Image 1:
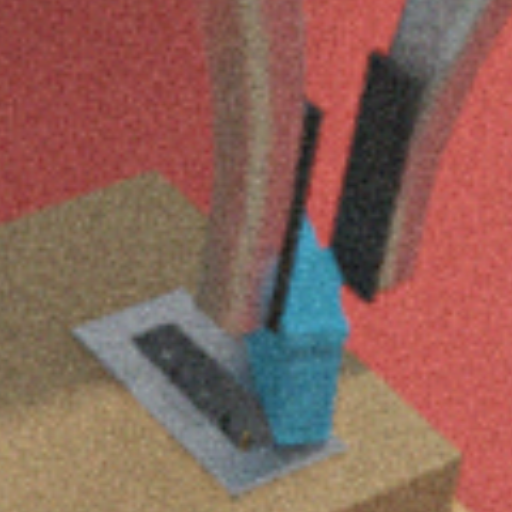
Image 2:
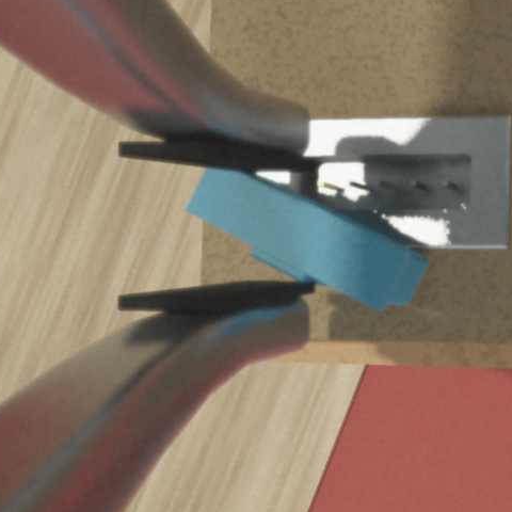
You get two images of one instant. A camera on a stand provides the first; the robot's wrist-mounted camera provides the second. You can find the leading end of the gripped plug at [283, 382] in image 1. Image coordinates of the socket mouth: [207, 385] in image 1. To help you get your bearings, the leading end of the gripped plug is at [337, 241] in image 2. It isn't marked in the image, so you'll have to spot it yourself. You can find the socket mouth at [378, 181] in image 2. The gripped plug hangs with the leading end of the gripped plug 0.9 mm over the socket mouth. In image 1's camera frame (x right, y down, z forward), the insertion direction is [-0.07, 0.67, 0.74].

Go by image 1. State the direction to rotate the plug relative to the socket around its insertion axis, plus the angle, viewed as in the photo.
counterclockwise, 26°
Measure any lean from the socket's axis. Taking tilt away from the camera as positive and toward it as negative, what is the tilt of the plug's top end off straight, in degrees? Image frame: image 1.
+3°
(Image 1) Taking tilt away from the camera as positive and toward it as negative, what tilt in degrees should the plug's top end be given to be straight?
-3°
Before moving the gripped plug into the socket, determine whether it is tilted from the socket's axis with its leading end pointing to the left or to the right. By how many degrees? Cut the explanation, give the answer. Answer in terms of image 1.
2 deg right
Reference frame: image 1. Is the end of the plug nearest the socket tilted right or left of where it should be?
right
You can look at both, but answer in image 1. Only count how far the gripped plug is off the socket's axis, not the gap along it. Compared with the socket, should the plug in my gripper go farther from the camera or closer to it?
It should go closer to the camera.
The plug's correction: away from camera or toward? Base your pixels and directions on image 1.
Toward the camera.
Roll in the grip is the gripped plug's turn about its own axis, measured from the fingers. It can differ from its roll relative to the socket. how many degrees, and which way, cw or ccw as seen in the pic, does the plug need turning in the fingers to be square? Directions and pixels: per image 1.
26° ccw
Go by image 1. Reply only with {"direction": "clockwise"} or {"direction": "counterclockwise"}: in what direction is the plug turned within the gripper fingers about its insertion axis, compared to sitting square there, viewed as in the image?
{"direction": "clockwise"}
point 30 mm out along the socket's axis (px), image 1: [234, 181]
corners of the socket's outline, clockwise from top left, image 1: [126, 337], [173, 319], [291, 434], [243, 454]
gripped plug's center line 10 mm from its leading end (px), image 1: [290, 314]
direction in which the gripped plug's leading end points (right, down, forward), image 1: [-0.03, 0.71, 0.71]
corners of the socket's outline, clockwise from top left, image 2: [289, 155], [471, 153], [470, 209], [288, 209]
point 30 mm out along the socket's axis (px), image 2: [286, 146]
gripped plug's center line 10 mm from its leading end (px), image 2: [313, 235]
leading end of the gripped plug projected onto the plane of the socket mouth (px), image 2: [339, 241]
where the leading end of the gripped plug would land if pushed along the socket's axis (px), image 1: [282, 388]
